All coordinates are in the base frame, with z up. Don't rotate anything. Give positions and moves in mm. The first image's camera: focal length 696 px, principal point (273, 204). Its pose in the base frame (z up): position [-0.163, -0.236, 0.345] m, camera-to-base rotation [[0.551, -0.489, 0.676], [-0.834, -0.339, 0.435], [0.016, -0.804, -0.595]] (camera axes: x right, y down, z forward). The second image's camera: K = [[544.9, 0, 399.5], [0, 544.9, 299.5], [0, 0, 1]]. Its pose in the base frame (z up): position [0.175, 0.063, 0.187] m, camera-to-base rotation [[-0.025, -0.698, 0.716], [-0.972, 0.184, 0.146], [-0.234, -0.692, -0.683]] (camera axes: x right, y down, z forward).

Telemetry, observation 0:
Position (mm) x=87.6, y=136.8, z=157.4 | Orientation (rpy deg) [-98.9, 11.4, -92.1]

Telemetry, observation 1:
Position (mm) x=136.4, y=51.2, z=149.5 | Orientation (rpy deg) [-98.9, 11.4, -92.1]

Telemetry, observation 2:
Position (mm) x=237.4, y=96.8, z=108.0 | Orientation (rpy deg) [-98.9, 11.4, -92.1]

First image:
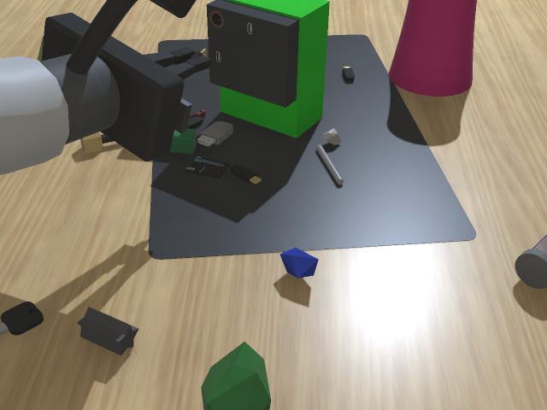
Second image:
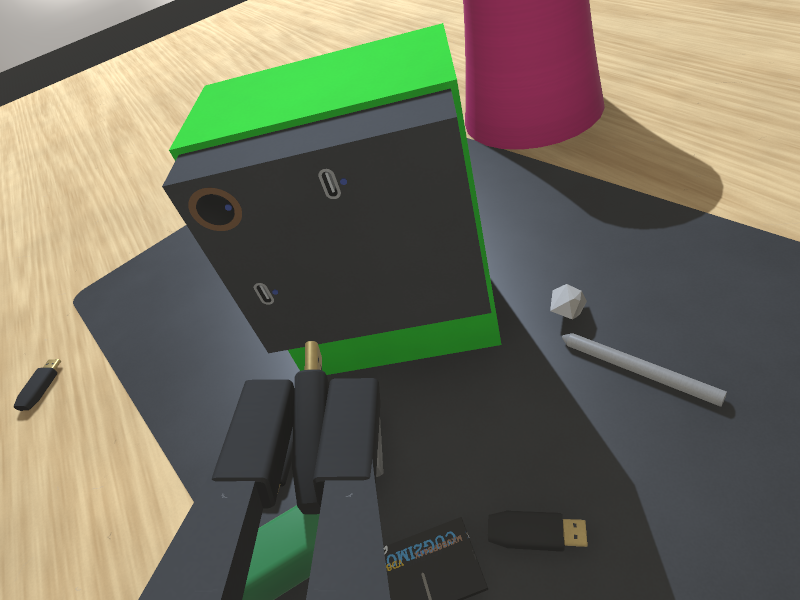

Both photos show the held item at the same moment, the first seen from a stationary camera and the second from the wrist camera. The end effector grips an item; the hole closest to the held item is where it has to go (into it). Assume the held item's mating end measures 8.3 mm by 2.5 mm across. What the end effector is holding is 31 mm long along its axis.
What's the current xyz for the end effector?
x=237.4, y=96.8, z=108.0
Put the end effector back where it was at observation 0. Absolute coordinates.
x=87.6, y=136.8, z=157.4
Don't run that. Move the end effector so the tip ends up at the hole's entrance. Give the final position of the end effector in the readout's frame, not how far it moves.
x=302.6, y=98.6, z=106.1
